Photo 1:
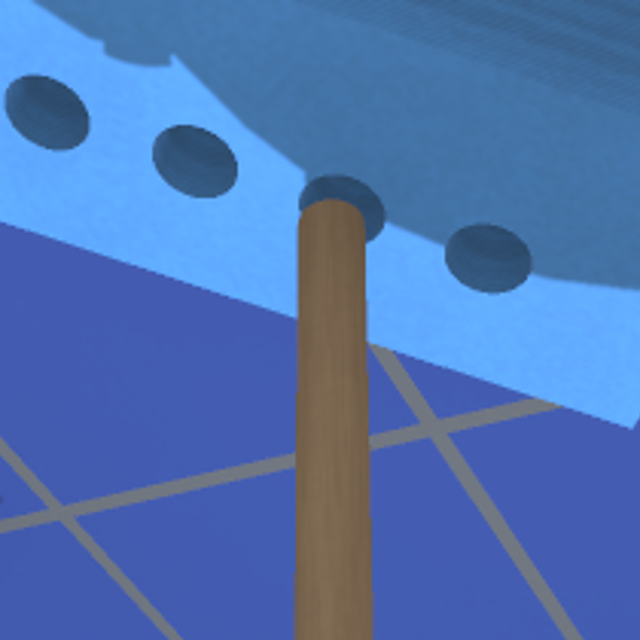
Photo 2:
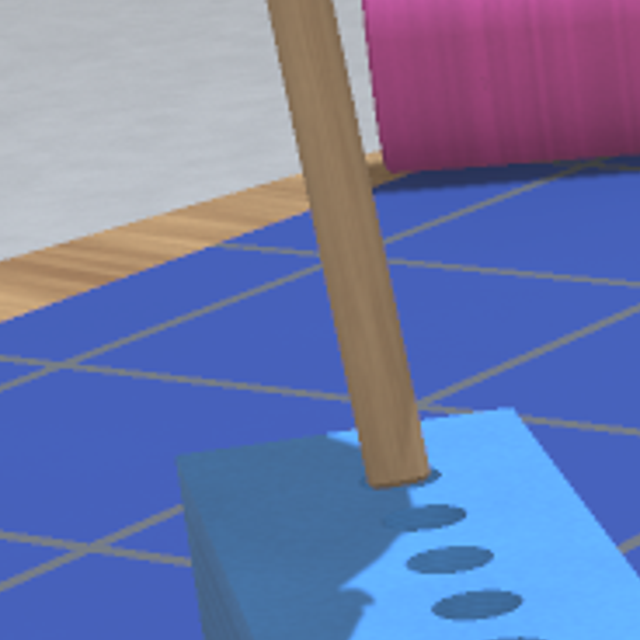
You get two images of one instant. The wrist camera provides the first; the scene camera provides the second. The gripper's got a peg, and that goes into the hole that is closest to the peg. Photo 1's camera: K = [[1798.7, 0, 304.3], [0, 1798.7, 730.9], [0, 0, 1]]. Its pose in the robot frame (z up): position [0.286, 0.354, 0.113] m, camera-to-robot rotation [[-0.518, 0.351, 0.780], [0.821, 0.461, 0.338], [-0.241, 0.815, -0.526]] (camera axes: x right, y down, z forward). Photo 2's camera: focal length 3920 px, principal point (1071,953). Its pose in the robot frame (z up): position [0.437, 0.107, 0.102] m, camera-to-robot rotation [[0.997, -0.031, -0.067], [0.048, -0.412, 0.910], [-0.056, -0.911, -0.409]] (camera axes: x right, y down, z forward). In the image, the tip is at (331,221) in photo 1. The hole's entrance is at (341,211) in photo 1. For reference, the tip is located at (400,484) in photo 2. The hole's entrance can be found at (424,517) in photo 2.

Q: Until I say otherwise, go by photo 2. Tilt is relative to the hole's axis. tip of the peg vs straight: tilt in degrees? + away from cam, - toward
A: -13.0°

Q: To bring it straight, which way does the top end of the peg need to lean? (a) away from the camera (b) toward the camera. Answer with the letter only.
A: b

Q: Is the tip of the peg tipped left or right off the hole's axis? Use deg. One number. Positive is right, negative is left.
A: +4.4

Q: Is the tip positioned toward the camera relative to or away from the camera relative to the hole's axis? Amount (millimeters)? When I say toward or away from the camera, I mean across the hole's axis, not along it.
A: Toward, 0.6 mm

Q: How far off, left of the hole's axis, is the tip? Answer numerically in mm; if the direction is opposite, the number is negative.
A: +1.4

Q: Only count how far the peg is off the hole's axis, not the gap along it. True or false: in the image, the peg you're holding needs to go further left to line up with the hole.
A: False
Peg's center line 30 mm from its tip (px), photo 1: (333,564)
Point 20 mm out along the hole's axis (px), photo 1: (270,415)
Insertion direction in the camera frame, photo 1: [0.24, -0.82, 0.53]
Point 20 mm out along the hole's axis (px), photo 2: (389,251)
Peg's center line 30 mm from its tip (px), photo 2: (314,71)
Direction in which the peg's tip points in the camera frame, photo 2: [0.17, 0.96, 0.21]
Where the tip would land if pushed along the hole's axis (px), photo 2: (405,522)
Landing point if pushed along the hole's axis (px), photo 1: (340,194)
